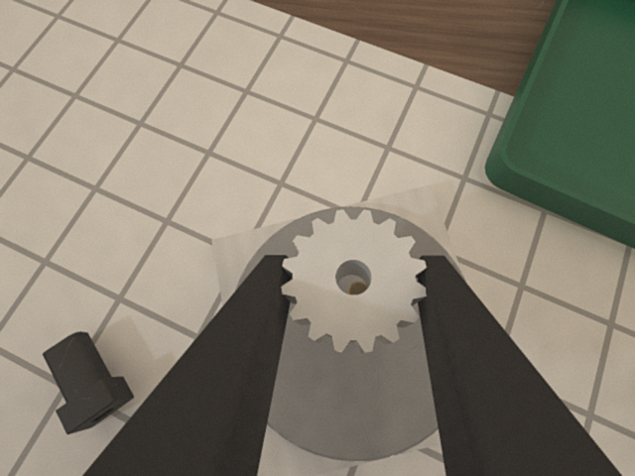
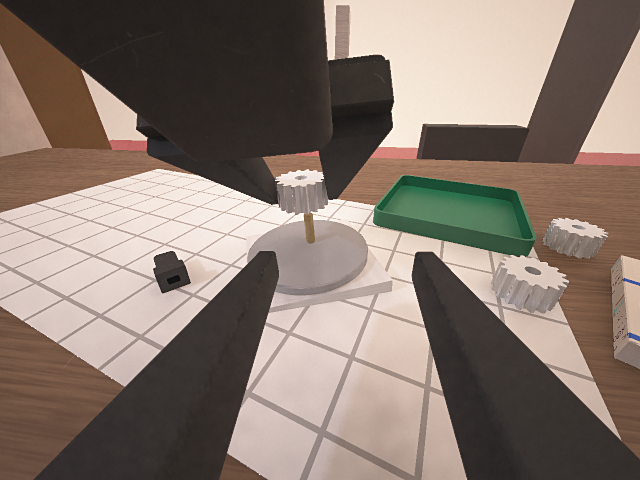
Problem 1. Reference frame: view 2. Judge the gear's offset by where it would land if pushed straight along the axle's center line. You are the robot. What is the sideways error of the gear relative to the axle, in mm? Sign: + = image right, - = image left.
-2 mm
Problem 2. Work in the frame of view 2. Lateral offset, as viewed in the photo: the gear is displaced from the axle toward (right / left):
Left
